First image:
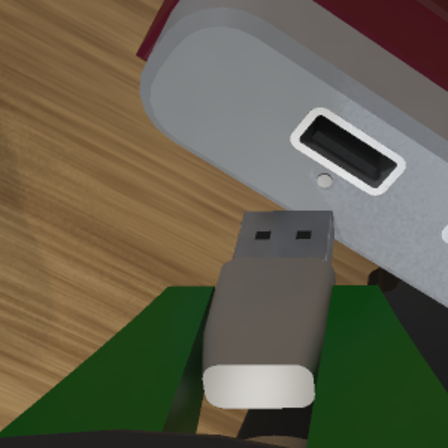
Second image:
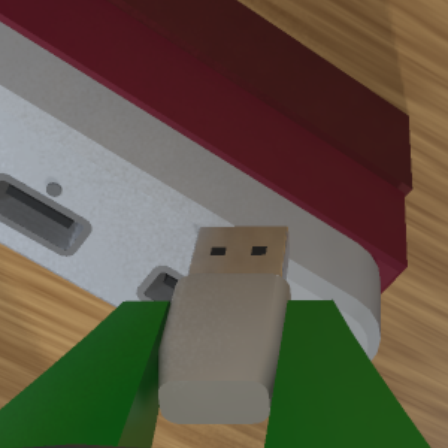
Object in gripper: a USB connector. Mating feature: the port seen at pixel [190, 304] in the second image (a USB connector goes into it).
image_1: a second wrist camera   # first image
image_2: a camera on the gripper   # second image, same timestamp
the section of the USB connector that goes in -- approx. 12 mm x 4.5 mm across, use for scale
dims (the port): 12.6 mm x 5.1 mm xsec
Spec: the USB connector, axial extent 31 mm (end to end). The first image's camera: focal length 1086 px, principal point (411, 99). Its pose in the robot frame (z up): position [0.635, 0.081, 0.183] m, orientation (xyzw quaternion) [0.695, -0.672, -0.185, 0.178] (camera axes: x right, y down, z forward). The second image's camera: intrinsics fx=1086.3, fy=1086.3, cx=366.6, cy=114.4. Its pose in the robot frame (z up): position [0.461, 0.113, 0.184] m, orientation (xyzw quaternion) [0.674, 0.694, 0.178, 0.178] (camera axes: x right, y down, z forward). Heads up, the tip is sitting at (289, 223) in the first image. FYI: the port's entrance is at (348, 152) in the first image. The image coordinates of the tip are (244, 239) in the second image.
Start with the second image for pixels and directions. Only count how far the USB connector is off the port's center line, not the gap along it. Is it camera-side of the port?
Yes.
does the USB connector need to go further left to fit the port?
yes
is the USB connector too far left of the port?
no
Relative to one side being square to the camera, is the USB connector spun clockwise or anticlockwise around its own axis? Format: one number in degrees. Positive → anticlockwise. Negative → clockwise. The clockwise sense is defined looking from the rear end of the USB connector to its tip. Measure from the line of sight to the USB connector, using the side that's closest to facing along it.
+13
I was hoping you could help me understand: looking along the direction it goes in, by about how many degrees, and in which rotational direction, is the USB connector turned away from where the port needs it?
38° counterclockwise
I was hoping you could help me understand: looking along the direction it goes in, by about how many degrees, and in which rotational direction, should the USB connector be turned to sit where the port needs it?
38° clockwise
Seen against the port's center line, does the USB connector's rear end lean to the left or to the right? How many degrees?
0 deg
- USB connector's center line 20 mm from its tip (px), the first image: (271, 322)
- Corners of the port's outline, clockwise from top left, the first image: (319, 113), (399, 164), (376, 189), (297, 140)
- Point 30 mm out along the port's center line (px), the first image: (329, 304)
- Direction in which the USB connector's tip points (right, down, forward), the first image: [0.01, -0.49, 0.87]
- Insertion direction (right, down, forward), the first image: [0.02, -0.49, 0.87]
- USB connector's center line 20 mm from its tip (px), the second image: (226, 338)
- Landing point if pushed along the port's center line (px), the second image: (245, 238)
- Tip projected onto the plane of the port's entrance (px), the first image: (289, 222)
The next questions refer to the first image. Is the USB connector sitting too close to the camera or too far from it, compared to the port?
Too far
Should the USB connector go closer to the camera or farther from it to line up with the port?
Closer
